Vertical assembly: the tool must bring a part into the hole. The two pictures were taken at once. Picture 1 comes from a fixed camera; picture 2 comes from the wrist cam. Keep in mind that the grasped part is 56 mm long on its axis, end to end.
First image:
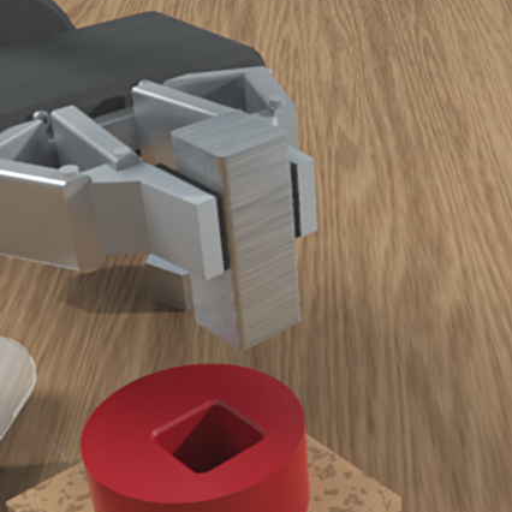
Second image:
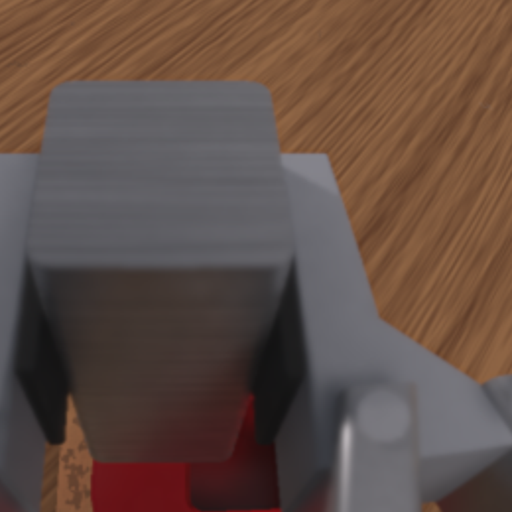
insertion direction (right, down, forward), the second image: [0.00, 0.68, 0.73]

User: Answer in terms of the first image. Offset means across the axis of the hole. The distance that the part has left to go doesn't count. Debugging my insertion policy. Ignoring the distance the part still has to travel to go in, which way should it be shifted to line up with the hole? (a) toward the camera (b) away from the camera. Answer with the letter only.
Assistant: a

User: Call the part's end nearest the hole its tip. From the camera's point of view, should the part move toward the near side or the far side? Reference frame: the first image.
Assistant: Toward the near side.

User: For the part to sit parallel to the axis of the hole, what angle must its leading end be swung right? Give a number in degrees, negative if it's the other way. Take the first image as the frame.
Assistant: 0
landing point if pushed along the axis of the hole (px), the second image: [160, 453]
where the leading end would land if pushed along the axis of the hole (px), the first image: [257, 408]
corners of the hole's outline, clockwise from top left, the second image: [188, 399], [303, 395], [313, 505], [190, 511]

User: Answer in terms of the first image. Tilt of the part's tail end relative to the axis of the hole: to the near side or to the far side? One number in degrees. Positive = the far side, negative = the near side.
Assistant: 0
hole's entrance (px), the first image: [208, 435]
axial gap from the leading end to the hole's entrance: 30.9 mm
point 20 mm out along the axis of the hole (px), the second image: [263, 419]
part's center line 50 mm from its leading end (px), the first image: [231, 154]

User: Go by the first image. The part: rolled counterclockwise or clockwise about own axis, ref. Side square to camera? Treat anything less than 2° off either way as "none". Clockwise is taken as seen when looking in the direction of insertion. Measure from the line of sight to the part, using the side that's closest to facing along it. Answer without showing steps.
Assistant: counterclockwise
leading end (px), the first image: [248, 320]
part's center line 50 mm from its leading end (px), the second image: [160, 203]
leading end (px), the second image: [160, 397]
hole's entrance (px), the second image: [249, 452]
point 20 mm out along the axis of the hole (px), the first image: [200, 378]
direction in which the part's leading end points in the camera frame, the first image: [-0.02, 0.83, 0.56]
